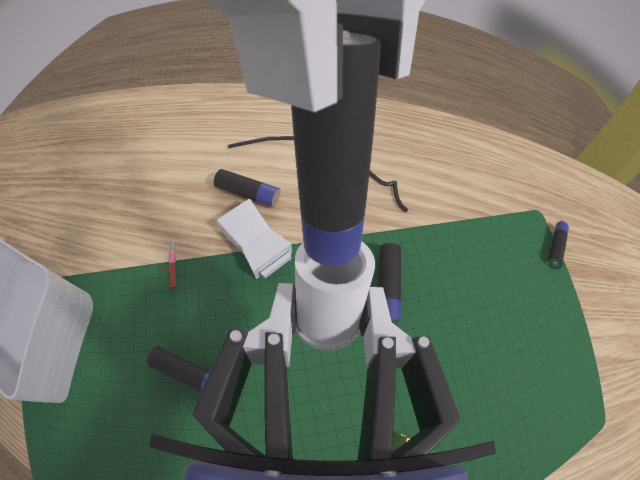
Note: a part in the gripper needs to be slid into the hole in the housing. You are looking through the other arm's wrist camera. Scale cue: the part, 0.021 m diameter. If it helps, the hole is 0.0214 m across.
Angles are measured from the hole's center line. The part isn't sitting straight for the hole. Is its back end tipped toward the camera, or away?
Toward

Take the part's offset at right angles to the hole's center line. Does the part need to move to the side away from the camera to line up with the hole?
No

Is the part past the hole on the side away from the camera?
Yes

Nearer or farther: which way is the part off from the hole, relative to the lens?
Farther

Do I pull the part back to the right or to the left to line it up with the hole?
right

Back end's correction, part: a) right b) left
a

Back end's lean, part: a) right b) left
b
